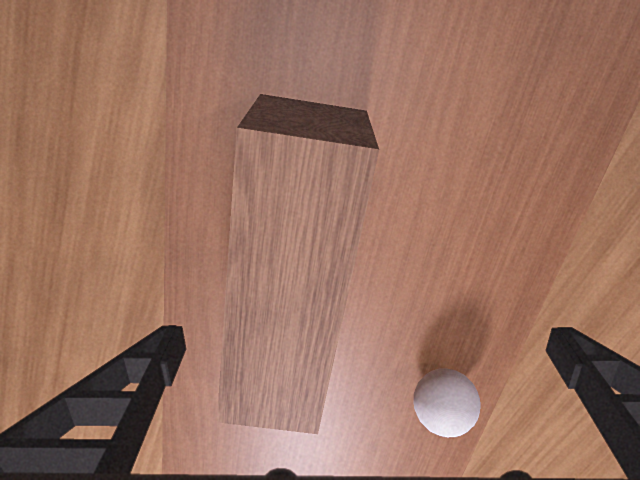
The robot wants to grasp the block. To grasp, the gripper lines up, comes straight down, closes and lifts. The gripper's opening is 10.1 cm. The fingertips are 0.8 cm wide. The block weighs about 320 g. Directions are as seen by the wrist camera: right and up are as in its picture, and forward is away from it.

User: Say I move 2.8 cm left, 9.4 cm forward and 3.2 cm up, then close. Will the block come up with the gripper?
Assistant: Yes
